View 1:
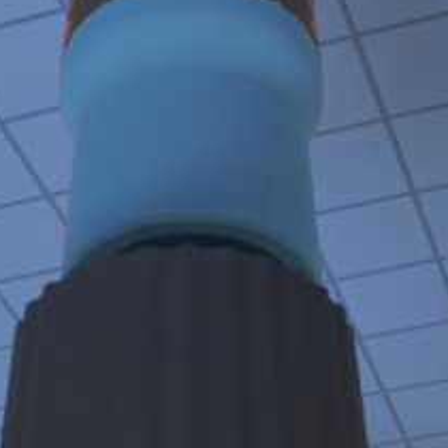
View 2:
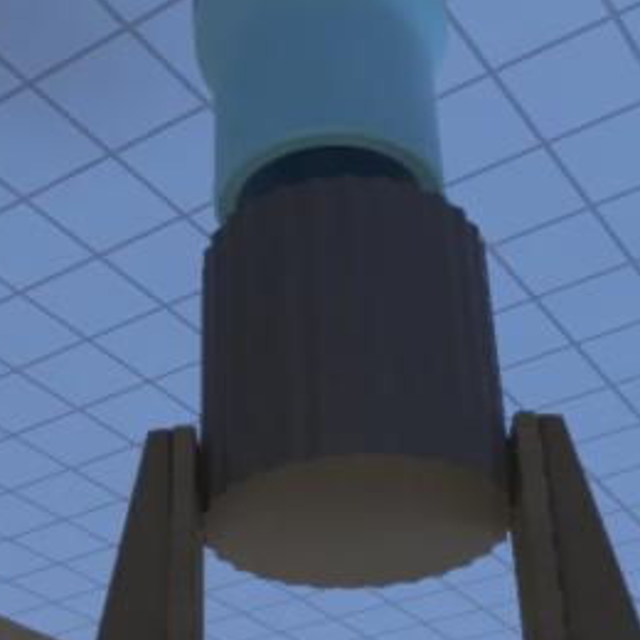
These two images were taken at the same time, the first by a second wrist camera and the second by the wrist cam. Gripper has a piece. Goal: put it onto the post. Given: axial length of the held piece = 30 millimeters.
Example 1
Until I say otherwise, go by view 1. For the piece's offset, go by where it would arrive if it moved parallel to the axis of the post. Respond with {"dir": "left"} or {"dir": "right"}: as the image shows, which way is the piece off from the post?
{"dir": "left"}
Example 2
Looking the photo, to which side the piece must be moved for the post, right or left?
Right
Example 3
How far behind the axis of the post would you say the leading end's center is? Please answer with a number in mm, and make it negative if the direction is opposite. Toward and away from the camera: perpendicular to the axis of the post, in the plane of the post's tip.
-2.3
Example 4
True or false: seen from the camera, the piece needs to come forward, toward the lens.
False
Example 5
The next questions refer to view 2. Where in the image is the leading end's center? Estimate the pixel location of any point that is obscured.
(342, 268)
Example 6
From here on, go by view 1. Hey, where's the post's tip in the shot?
(191, 300)
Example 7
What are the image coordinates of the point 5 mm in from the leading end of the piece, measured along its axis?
(184, 406)
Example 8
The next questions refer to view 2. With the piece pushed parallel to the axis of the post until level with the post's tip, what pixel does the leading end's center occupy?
(340, 221)
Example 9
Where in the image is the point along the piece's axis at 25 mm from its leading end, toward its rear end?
(354, 481)
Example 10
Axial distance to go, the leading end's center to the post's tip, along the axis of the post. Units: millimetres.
6.1 mm
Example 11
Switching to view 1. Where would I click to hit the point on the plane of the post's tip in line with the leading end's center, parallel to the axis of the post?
(184, 285)
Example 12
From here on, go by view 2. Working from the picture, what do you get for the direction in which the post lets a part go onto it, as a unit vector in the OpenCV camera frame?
[-0.01, -0.87, 0.49]
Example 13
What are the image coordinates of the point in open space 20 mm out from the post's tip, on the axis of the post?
(337, 371)
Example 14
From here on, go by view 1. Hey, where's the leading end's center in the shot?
(184, 349)
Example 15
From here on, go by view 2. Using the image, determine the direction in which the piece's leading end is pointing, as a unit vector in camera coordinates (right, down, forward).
[-0.01, -0.87, 0.48]
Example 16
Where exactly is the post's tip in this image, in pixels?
(329, 209)
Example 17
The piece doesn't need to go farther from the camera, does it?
No, it doesn't.
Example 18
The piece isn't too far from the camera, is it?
Yes, it is.
